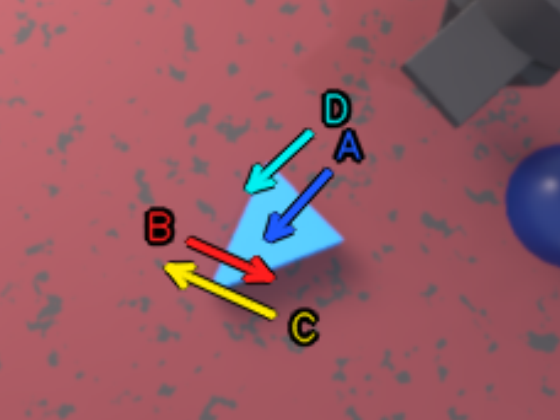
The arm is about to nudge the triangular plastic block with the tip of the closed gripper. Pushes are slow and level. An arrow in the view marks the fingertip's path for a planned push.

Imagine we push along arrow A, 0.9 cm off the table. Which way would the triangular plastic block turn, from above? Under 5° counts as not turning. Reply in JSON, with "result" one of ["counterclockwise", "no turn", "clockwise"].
{"result": "no turn"}
